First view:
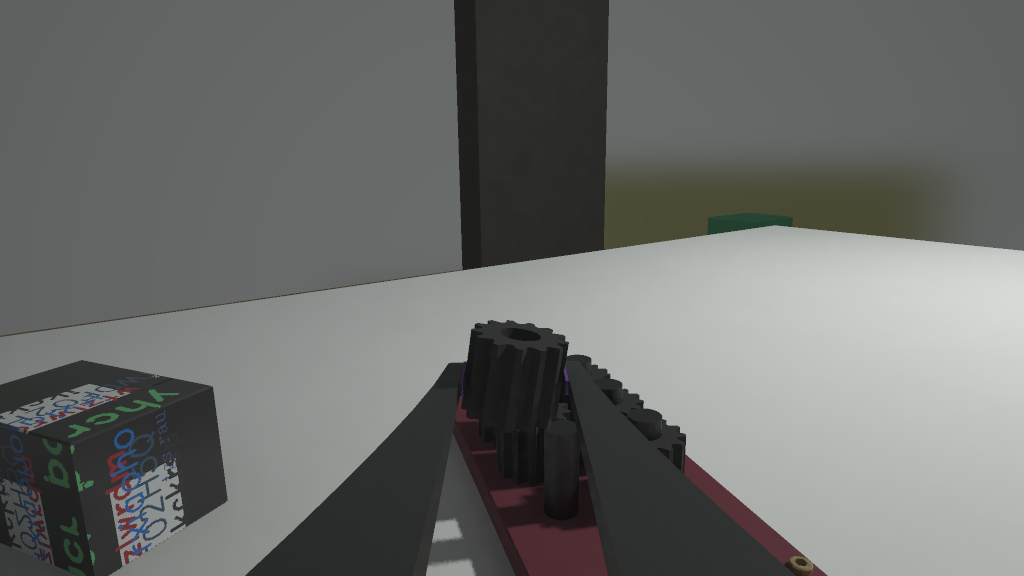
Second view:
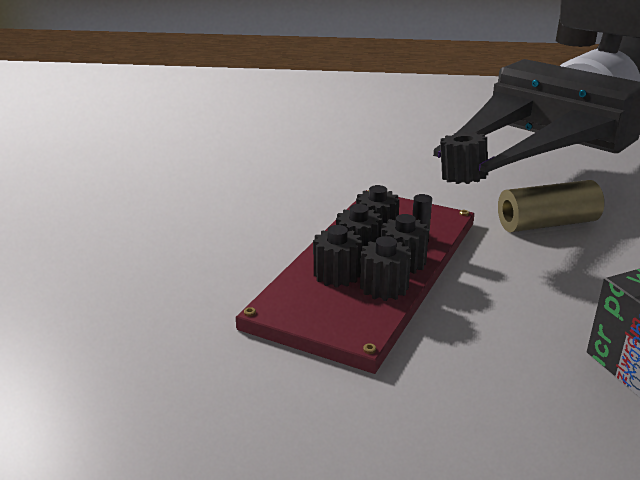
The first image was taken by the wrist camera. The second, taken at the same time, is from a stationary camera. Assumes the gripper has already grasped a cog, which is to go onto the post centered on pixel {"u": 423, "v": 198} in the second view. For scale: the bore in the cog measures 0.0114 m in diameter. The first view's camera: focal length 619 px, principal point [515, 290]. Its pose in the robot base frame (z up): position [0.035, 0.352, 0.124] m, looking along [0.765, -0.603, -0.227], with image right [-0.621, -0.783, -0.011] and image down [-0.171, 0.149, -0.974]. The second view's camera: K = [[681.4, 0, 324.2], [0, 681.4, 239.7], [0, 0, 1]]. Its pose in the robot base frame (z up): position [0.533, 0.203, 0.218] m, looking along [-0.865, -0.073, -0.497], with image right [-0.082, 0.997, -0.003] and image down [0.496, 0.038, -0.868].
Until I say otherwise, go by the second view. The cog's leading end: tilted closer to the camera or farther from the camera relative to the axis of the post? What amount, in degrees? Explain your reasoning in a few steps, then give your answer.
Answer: Leading end at [464, 176]
20 mm back along its center line: [463, 143]
If it were straight, that would be at [468, 144]
The difference has a component of 0.9 px farther from the camera
At about 0.64 px/mm, that's 0.9 / 0.64 = 1.4 mm
Its top leans asin(1.4 / 20) = 4° that way, so its leading end points closer to the camera
So: 4 deg closer
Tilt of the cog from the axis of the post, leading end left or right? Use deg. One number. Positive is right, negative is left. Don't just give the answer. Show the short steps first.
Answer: Leading end at [464, 176]
20 mm back along its center line: [463, 143]
If it were straight, that would be at [468, 144]
The difference has a component of 4.8 px left
At about 1.78 px/mm, that's 4.8 / 1.78 = 2.7 mm
Its top leans asin(2.7 / 20) = 8° that way, so its leading end points right
So: +8
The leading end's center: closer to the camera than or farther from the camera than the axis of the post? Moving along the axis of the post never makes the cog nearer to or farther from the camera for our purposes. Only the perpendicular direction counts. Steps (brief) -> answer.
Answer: The second view: leading end at [464, 176], post at [423, 198]
The first view: leading end at [508, 411], post at [561, 427]
Let g be the gap along the axis, d the offset away from the second view's camera, and s the offset to the right in the second view
s ≈ 23.1 mm
In the second view it looks 14.4 mm out along the axis: 0.9 g + 0.44 d - 0.01 s = 14.4
In the first view it looks 3.9 mm out along the axis: 0.9 g - 0.35 d - 0.26 s = 3.9
Solving: g = 13.3 mm, d = 6.0 mm
So: Farther
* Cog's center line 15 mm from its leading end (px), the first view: [516, 361]
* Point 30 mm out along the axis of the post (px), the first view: [562, 335]
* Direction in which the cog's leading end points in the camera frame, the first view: [-0.14, 0.97, 0.21]
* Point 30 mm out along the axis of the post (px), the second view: [426, 150]
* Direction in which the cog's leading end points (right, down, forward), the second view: [0.12, 0.90, 0.41]
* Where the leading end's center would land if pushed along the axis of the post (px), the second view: [462, 196]
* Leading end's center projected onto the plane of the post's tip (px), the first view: [509, 455]
